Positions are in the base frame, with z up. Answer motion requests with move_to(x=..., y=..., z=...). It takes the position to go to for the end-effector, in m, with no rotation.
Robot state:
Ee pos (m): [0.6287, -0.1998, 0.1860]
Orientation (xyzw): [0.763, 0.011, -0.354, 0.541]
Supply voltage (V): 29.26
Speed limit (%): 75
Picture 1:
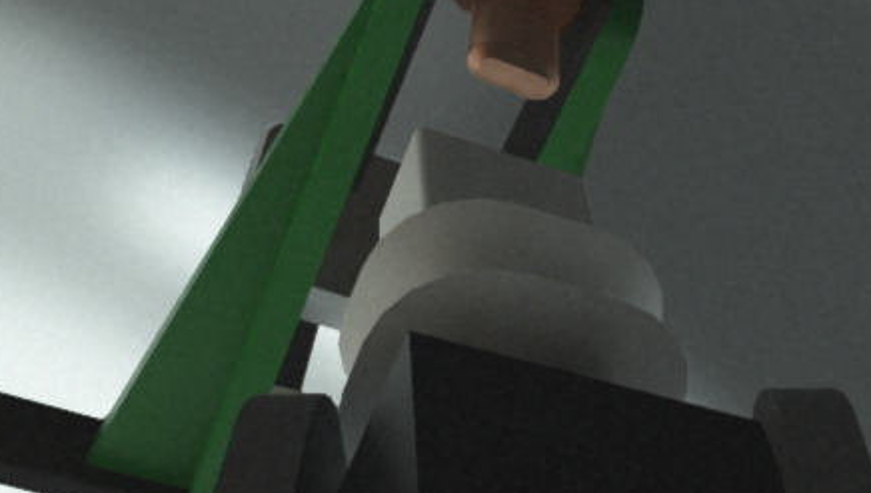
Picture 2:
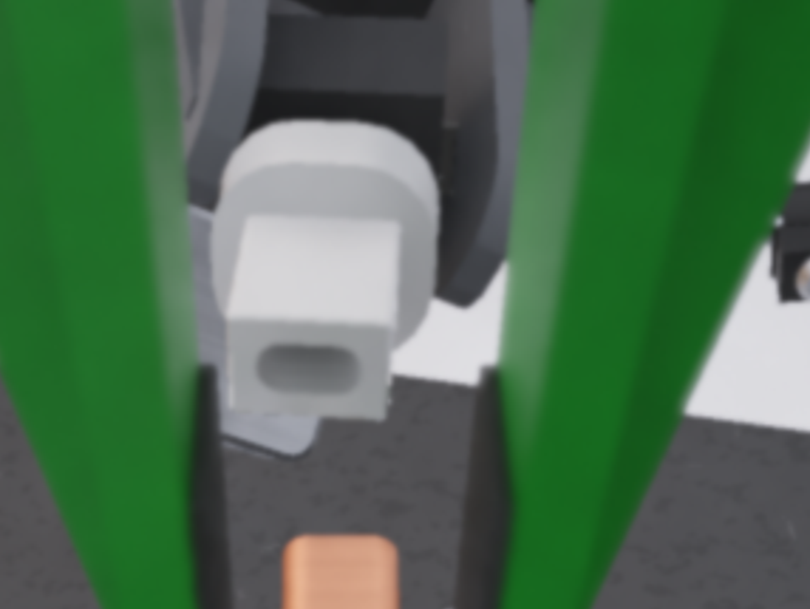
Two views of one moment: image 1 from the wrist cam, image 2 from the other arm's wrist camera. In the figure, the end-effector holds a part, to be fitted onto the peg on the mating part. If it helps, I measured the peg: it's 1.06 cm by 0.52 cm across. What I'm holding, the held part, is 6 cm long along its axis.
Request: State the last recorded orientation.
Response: [0.763, 0.011, -0.354, 0.541]
